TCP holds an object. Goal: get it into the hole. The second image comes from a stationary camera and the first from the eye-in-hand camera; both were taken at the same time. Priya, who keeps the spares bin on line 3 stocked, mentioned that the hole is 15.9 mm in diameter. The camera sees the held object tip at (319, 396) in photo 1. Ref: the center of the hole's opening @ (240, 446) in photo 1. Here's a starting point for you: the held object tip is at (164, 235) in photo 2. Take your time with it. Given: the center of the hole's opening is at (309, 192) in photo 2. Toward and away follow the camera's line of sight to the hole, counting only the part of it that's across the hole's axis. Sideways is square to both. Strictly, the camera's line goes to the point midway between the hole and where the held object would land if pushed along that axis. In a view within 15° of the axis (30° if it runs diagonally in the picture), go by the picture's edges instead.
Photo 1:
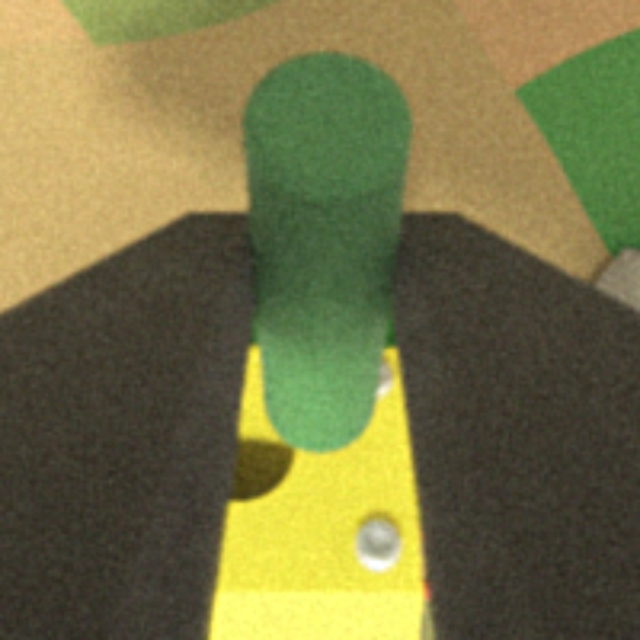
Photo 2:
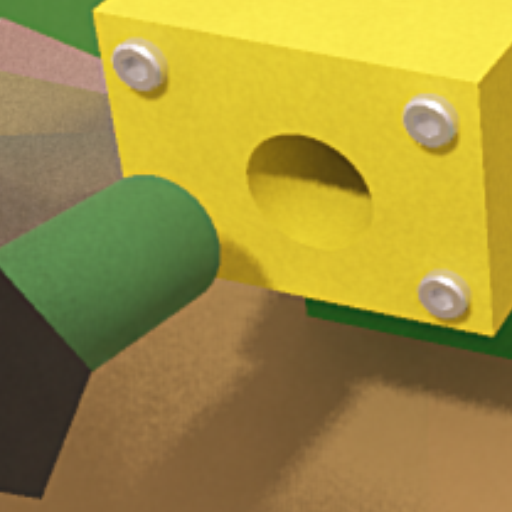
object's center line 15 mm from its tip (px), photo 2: (80, 289)
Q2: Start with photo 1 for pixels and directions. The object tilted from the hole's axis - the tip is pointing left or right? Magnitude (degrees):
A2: 0.2 deg right
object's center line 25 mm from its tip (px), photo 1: (321, 323)
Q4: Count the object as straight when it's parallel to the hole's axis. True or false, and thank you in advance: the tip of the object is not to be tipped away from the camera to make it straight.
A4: True
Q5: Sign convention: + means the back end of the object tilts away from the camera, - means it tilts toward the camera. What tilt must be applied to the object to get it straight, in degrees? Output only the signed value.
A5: +12.2
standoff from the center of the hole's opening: 12.1 mm
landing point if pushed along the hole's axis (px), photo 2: (222, 178)
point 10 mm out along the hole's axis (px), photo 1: (237, 407)
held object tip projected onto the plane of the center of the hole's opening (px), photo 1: (319, 444)
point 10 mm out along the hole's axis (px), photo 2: (265, 240)
